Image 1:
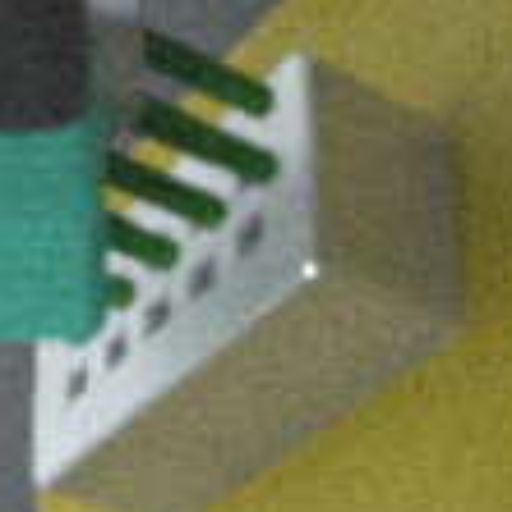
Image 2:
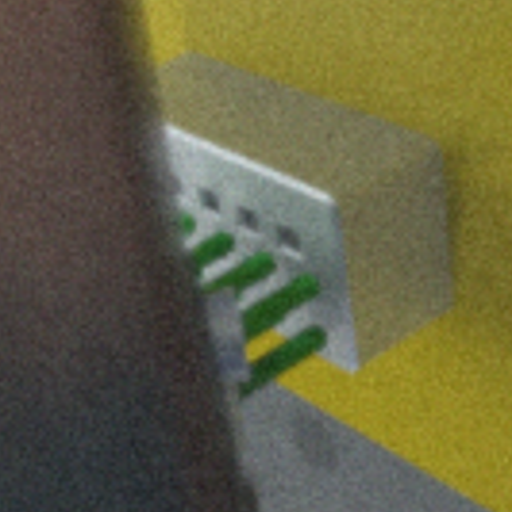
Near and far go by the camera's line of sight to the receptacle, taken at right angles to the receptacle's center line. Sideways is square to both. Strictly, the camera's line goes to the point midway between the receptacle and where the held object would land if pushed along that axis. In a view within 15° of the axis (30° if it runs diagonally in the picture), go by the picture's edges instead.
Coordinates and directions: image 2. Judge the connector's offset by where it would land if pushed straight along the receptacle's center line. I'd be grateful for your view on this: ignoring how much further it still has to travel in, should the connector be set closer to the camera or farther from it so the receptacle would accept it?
farther
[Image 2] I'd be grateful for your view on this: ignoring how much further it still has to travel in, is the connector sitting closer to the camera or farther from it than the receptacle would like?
closer
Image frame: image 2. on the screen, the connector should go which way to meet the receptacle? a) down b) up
b
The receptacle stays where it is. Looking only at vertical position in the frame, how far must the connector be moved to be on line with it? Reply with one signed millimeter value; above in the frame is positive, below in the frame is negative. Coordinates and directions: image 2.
+3.8 mm
